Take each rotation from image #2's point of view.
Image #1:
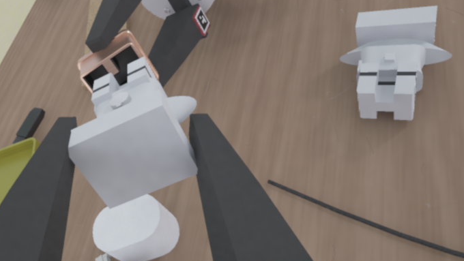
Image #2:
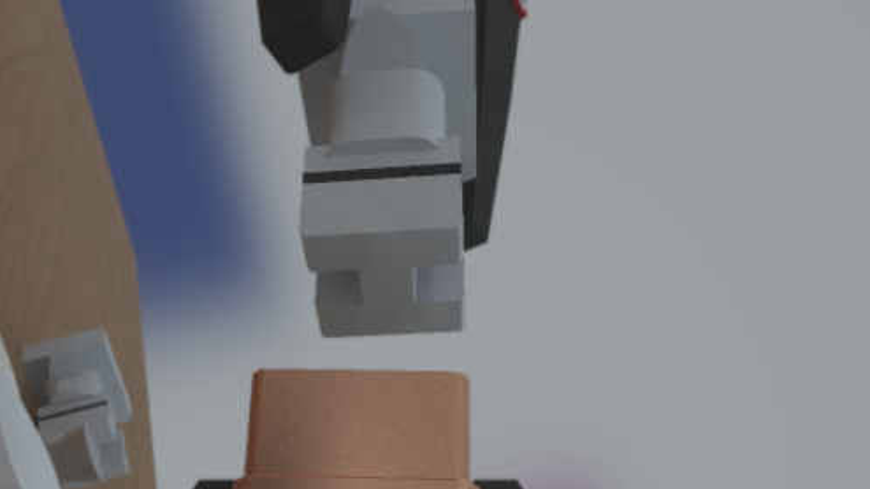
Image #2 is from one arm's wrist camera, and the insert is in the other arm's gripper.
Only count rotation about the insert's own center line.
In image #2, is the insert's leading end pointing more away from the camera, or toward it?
Toward
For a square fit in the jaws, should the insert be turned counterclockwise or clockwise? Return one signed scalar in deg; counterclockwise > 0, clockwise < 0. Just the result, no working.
26.4
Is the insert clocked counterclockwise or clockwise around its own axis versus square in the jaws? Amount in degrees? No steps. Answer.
Clockwise, 26.4°
